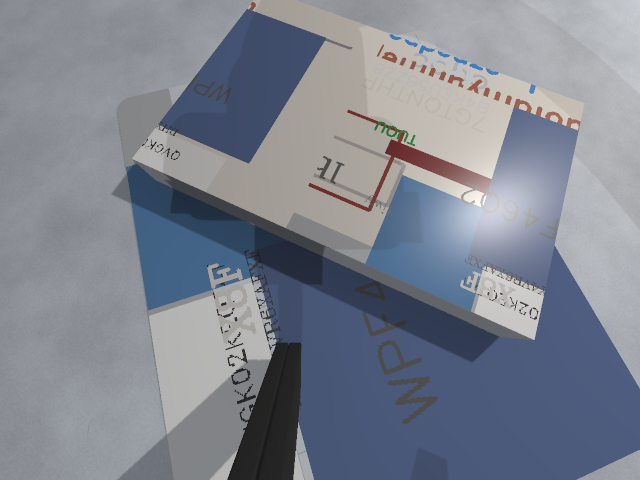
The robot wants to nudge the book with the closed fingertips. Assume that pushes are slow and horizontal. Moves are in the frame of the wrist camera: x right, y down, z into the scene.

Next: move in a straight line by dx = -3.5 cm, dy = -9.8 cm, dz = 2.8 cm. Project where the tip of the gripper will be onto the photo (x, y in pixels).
(227, 155)

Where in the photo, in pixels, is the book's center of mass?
(367, 142)

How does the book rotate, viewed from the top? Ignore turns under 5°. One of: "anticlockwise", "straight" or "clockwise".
clockwise

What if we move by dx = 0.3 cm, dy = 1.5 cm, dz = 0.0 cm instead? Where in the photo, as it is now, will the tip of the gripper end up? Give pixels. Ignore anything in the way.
(296, 404)

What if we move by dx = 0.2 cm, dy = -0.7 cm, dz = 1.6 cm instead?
(296, 337)

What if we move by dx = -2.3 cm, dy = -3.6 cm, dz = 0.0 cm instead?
(233, 282)

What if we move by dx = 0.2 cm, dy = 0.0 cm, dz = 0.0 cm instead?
(293, 369)
